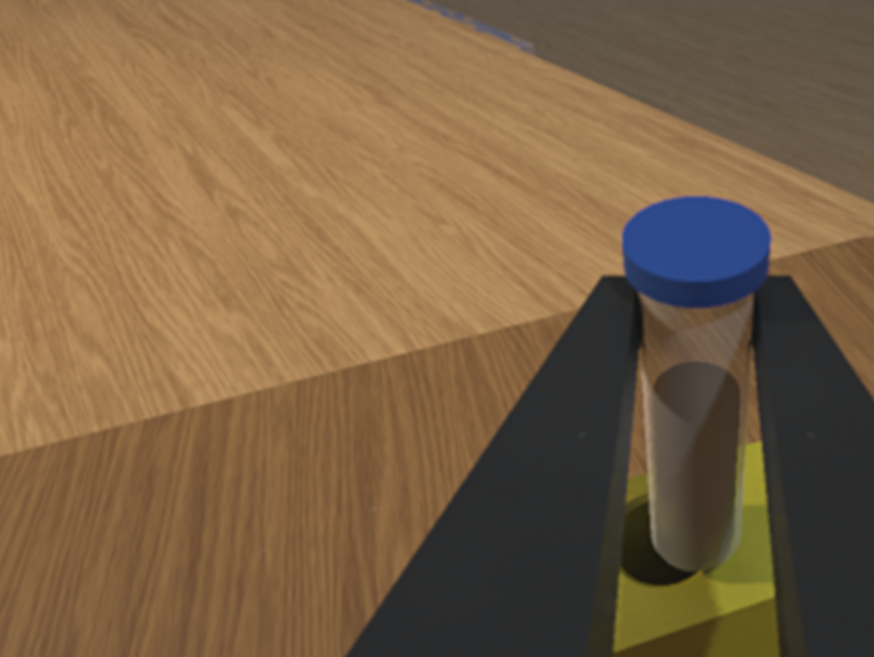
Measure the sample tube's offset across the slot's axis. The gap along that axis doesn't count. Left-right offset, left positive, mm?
-8.7 mm

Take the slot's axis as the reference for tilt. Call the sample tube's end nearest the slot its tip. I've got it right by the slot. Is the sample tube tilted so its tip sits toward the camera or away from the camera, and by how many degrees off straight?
Tip away from the camera, 2°

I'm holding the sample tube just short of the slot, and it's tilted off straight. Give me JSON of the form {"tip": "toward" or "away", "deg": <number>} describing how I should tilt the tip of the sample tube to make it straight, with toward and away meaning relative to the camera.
{"tip": "toward", "deg": 2}

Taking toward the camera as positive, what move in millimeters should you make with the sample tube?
-2.9 mm
